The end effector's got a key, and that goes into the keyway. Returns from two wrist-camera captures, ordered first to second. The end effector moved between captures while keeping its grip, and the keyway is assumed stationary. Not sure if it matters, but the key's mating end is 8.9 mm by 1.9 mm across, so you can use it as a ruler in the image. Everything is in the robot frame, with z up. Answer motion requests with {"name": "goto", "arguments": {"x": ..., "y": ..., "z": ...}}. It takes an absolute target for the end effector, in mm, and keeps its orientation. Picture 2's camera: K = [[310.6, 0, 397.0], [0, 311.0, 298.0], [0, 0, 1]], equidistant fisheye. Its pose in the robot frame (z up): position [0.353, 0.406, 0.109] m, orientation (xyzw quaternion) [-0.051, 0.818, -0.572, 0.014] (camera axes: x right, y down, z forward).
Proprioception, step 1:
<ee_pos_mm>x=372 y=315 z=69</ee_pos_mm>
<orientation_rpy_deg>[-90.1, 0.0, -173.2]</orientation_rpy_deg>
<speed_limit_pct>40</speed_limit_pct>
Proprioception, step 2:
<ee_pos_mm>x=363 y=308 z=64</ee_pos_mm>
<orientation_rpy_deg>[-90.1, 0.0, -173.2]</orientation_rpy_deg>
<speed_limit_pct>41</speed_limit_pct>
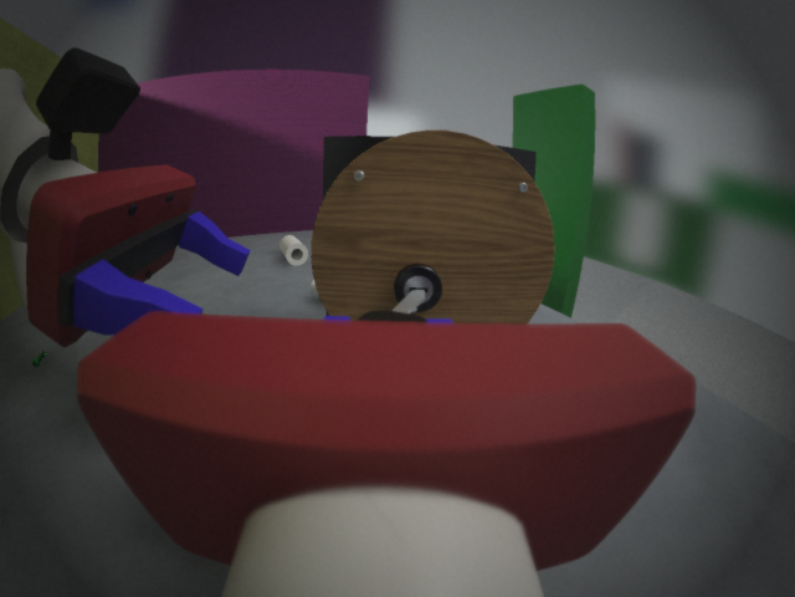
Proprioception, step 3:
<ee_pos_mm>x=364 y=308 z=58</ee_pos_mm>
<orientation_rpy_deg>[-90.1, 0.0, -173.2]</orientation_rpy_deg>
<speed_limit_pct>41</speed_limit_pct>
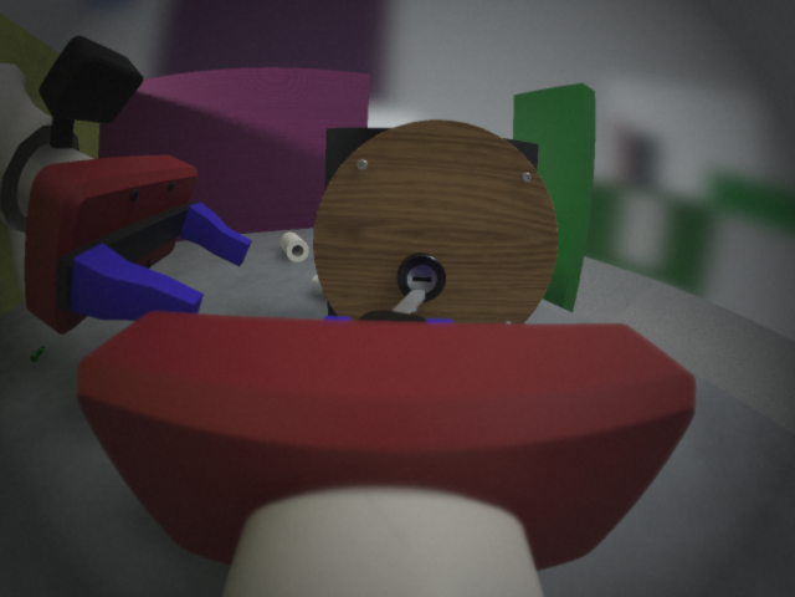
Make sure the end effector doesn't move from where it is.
{"name": "goto", "arguments": {"x": 364, "y": 308, "z": 58}}

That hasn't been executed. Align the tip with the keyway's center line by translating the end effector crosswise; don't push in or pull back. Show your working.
Now at x=364 y=308 z=58
Move by x=0 y=0 z=6
x: 364 + 0 = 364
y: 308 + 0 = 308
z: 58 + 6 = 64
Answer: {"name": "goto", "arguments": {"x": 364, "y": 308, "z": 64}}

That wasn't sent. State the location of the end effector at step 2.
x=363 y=308 z=64
